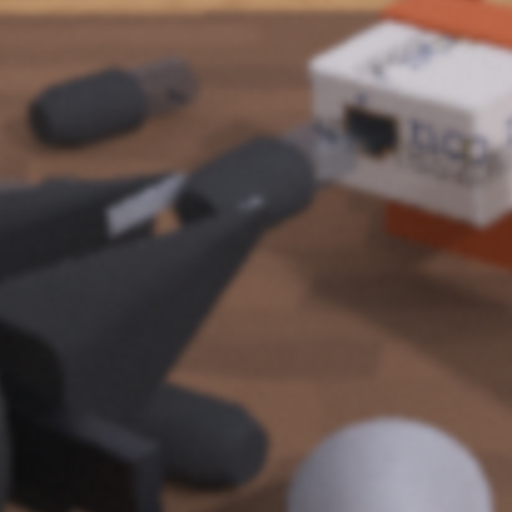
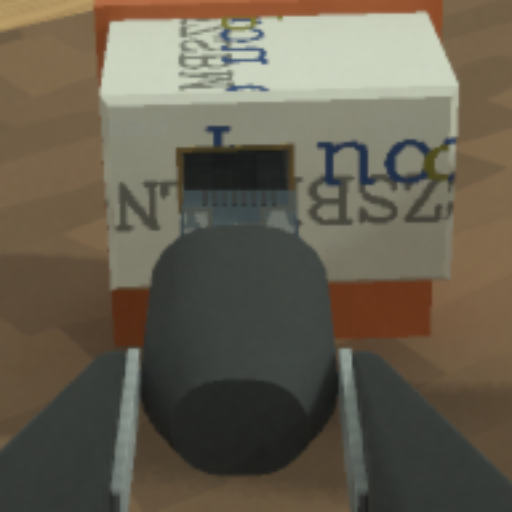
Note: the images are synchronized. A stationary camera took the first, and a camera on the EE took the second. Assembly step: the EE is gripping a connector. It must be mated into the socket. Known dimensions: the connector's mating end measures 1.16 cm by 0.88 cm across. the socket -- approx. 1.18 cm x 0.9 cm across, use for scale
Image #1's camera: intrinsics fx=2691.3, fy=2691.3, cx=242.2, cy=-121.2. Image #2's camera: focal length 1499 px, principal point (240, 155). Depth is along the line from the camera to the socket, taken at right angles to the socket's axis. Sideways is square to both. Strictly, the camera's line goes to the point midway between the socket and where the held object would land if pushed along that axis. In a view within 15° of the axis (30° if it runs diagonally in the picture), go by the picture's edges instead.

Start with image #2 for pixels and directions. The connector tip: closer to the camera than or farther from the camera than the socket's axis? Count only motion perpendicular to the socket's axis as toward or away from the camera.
closer
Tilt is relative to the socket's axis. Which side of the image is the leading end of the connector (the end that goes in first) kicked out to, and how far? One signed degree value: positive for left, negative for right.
-2°
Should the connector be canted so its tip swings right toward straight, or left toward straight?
Left
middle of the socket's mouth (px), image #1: (371, 128)
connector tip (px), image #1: (334, 145)
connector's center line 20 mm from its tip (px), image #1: (264, 182)
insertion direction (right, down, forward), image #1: [0.63, -0.27, 0.73]
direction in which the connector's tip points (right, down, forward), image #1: [0.66, -0.27, 0.71]
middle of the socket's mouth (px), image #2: (236, 178)
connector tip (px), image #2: (239, 217)
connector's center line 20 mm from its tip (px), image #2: (239, 315)
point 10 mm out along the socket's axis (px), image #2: (238, 219)
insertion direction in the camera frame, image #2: [-0.03, -0.41, 0.91]
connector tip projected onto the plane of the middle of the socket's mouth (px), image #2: (236, 171)
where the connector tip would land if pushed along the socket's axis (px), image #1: (371, 124)
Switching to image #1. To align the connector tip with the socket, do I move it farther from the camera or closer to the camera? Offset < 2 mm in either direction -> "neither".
neither
